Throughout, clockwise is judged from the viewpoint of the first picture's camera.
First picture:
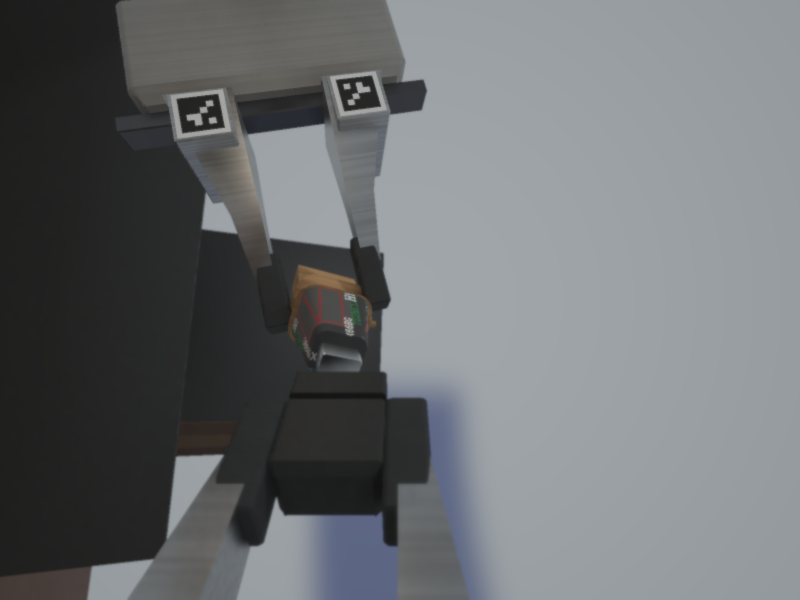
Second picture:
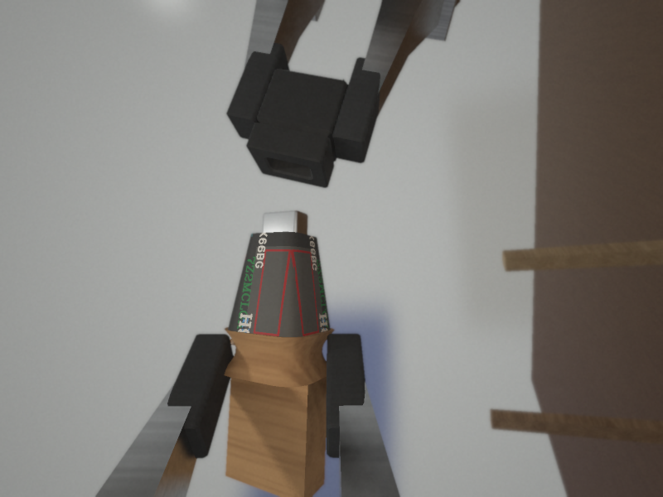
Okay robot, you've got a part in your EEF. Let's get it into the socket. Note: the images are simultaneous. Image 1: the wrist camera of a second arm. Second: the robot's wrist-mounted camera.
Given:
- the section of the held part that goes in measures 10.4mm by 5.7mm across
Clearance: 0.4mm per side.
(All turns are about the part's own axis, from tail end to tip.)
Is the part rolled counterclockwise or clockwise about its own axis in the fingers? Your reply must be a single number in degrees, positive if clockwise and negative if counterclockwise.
27
